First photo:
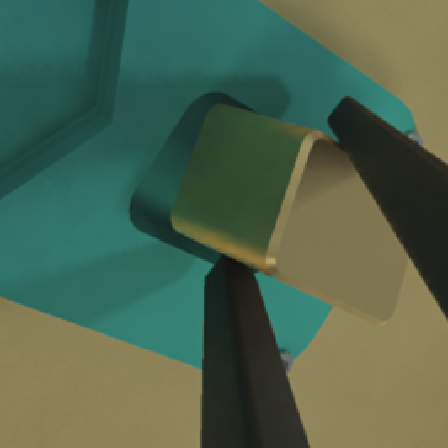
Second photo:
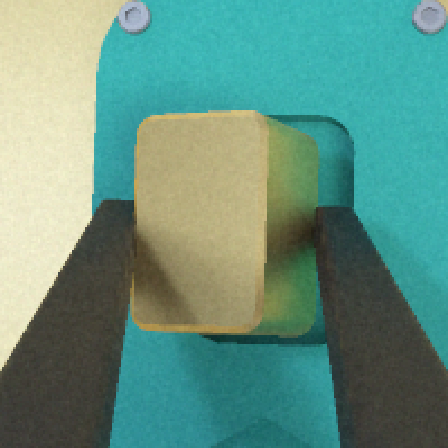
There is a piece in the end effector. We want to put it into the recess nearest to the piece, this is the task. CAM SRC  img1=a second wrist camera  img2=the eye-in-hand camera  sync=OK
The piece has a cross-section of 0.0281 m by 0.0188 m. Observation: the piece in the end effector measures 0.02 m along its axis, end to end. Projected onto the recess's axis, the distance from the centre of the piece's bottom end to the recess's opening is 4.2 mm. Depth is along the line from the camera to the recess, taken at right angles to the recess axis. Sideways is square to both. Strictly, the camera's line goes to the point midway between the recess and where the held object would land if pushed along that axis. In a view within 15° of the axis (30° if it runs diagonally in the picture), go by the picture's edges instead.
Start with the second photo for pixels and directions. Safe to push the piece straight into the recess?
Not yet. Tilt the piece's rear end 17 degrees right, pivoting on its leading end. Then guide it straight in.
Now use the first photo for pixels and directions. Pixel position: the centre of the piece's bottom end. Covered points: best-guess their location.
(247, 191)
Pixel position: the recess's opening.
(232, 187)
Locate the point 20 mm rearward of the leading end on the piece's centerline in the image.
(353, 231)
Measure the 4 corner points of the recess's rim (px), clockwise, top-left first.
(204, 80), (333, 158), (257, 284), (115, 220)
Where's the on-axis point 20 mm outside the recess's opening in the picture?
(313, 267)
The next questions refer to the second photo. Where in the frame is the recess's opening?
(270, 228)
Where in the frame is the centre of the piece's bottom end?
(256, 235)
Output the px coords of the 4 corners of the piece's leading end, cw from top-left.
(204, 144), (315, 139), (311, 330), (199, 328)
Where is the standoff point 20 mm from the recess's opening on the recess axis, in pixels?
(256, 214)
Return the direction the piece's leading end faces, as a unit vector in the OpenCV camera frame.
[0.41, 0.08, 0.91]
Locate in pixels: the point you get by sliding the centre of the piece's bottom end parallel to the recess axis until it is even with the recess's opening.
(259, 237)
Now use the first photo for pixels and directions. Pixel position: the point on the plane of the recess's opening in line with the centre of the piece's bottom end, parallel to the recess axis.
(232, 176)
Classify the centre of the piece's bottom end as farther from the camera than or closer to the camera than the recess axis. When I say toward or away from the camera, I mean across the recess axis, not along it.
closer
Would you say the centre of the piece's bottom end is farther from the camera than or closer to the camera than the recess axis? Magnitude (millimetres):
closer, 1.6 mm
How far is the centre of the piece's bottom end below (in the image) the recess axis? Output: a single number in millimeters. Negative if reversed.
-1.2
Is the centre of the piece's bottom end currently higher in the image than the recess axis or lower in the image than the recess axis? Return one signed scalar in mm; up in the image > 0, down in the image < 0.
1.2
